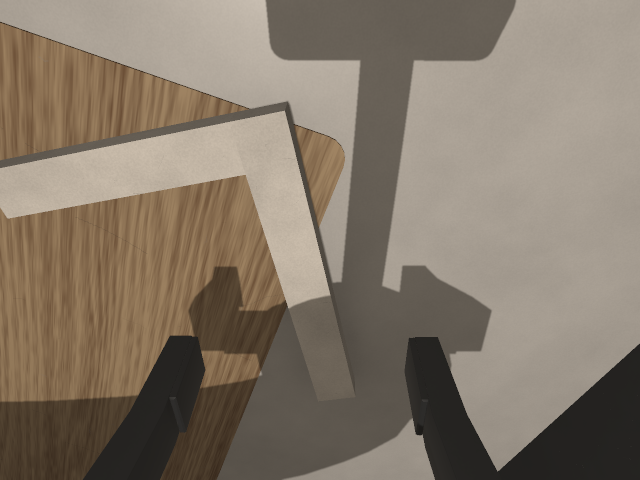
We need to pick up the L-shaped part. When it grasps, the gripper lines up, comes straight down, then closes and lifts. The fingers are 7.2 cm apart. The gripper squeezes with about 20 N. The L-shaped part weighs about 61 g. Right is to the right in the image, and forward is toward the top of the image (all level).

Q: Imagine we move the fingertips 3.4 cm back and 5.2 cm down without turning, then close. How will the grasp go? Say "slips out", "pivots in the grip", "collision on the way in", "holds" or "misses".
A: holds

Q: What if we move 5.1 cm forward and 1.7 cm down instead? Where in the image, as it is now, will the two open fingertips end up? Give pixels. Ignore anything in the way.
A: (193, 204) and (416, 203)

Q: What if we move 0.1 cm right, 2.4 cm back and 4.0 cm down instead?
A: (234, 323) and (390, 324)

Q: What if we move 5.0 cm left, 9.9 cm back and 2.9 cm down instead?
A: (150, 440) and (284, 441)

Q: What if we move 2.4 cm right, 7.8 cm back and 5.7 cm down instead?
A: (290, 373) and (418, 374)

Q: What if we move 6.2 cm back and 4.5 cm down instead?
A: (241, 370) and (380, 371)

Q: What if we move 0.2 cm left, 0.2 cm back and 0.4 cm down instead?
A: (199, 347) and (398, 349)

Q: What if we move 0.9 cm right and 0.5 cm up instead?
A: (223, 363) and (433, 365)

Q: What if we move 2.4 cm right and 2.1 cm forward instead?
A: (264, 310) and (486, 310)
